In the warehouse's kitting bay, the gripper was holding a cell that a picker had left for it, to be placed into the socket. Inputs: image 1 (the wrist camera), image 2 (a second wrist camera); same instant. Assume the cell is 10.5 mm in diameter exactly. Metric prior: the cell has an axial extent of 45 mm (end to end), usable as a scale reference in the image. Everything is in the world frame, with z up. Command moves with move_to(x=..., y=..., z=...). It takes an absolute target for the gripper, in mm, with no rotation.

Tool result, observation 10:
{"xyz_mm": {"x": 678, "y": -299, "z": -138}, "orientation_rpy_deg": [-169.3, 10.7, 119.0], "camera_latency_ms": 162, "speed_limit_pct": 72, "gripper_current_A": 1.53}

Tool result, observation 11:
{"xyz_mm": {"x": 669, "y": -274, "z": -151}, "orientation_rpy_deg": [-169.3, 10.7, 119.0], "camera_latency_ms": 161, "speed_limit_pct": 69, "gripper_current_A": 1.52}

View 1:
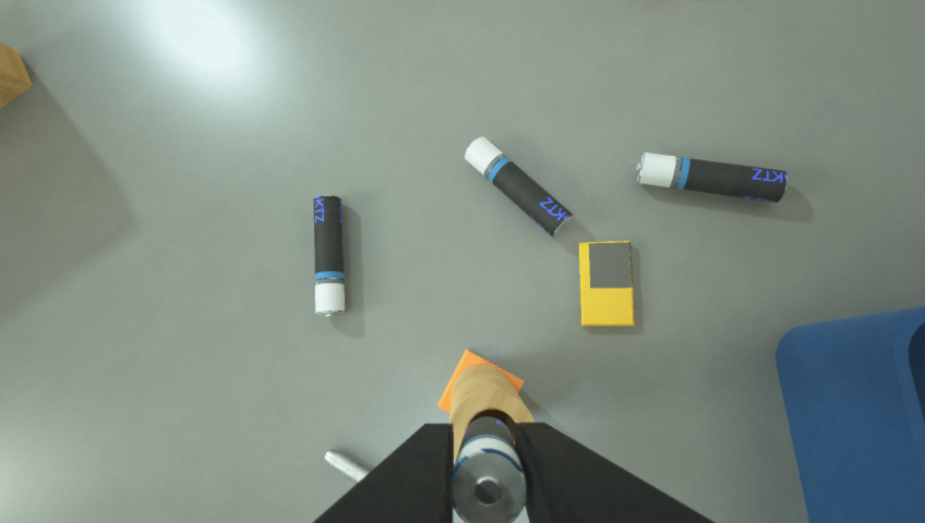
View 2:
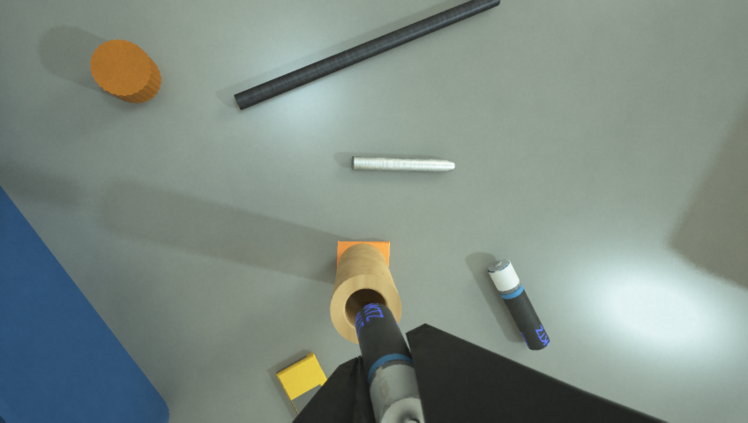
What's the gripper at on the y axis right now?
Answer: -274 mm

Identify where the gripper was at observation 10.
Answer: {"x": 678, "y": -299, "z": -138}

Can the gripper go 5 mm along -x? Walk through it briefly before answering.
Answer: Now at {"x": 669, "y": -274, "z": -151}
Move by {"x": -5, "y": 0, "z": 0}
x: 669 - 5 = 664
y: -274 + 0 = -274
z: -151 + 0 = -151
So: move_to(x=664, y=-274, z=-151)
